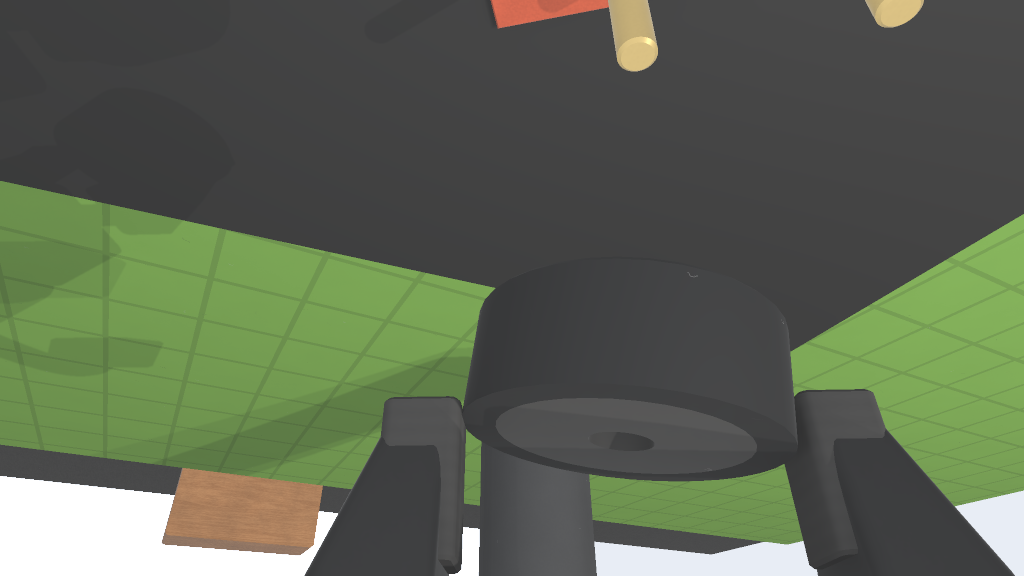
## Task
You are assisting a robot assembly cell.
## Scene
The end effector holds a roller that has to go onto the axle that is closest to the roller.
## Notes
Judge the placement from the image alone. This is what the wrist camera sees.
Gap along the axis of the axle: 67.6 mm
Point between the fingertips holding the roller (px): [622, 408]
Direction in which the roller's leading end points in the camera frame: [0.13, -0.87, 0.47]
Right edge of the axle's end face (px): [654, 53]
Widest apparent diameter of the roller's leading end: 307 px
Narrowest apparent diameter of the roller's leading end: 131 px
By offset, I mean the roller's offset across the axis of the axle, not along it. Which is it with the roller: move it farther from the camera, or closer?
Move it farther from the camera, 3.0 mm.
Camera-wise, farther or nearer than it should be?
Nearer
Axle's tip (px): [637, 56]
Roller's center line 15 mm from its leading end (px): [621, 426]
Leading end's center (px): [626, 332]
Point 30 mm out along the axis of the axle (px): [656, 158]
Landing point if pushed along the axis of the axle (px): [592, 55]
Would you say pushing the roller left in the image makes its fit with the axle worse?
Yes
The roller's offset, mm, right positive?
-9.3 mm
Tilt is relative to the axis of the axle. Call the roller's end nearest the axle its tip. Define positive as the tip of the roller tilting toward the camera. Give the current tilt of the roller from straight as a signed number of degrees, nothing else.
2
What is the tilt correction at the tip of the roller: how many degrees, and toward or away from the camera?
2° away from the camera
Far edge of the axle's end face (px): [639, 70]
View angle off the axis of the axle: 38°
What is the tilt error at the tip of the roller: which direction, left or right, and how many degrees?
Right, 9°
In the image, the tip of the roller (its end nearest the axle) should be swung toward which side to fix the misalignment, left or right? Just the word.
left
